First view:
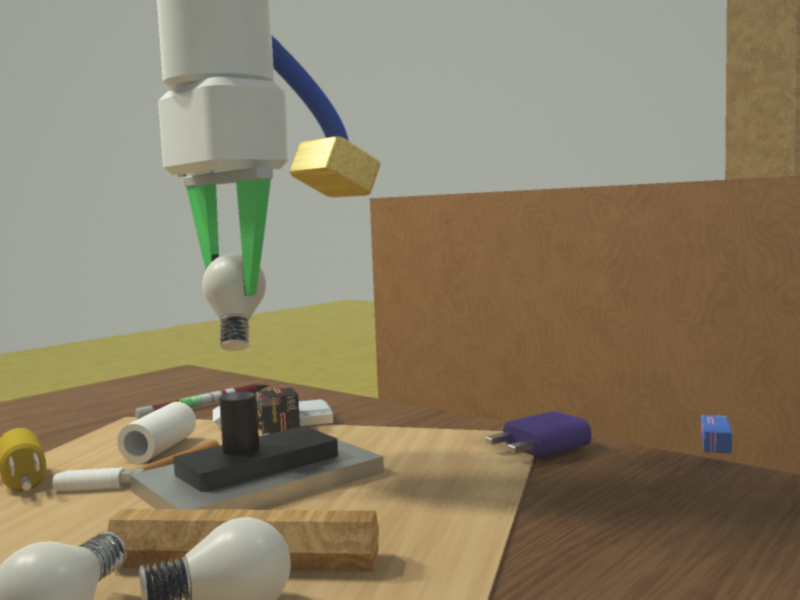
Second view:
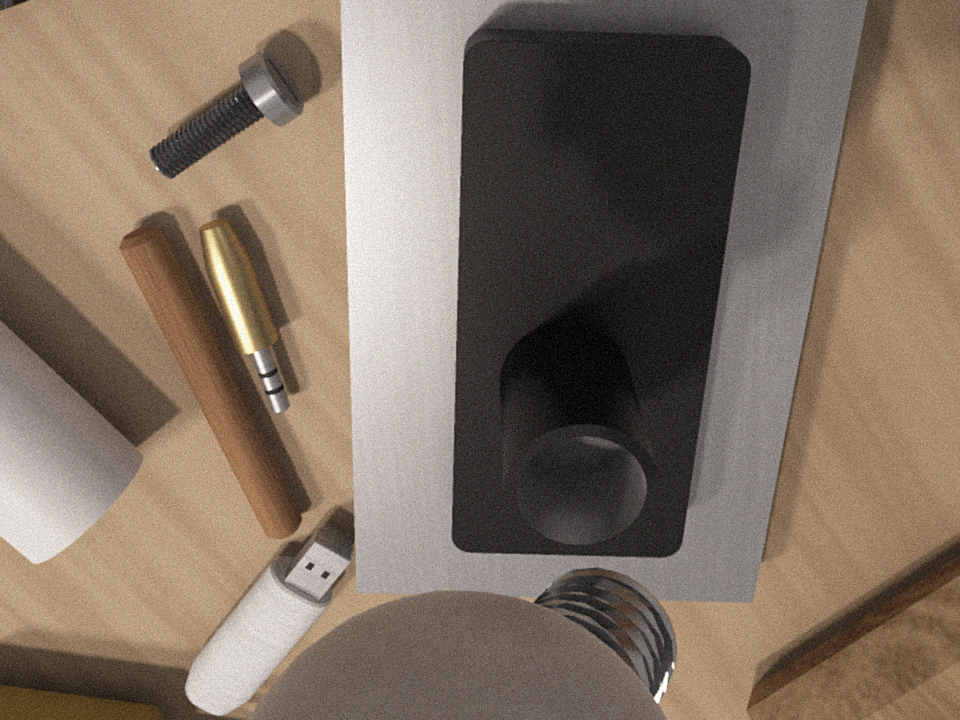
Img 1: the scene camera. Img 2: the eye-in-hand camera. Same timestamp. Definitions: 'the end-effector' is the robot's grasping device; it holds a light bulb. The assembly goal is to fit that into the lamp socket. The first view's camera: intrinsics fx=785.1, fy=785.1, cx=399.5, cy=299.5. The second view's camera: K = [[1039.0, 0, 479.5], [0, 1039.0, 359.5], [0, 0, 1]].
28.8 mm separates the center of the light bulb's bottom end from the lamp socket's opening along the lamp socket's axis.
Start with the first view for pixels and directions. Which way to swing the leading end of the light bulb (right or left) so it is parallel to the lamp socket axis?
right
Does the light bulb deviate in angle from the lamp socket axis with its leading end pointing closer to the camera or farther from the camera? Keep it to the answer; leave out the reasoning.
closer
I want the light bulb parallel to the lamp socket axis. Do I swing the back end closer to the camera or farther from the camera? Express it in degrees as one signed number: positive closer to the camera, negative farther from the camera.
+29
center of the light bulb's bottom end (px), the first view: [234, 346]
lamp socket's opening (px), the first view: [237, 395]
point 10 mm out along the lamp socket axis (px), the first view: [236, 378]
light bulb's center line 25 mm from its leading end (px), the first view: [234, 306]
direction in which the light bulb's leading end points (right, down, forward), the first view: [0.08, 0.92, -0.38]
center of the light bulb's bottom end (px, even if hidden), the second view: [604, 638]
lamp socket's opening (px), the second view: [581, 492]
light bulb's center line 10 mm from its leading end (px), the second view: [575, 676]
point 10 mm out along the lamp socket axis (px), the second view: [588, 536]
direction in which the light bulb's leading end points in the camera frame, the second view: [0.40, -0.15, 0.90]
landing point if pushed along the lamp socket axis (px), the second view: [581, 491]
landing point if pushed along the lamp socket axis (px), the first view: [237, 395]
